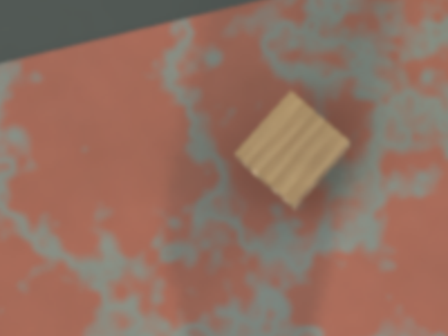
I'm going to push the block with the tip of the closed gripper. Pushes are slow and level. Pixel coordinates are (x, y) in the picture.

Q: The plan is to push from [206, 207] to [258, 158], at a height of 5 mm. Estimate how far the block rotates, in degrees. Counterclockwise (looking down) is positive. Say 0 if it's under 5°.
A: -27
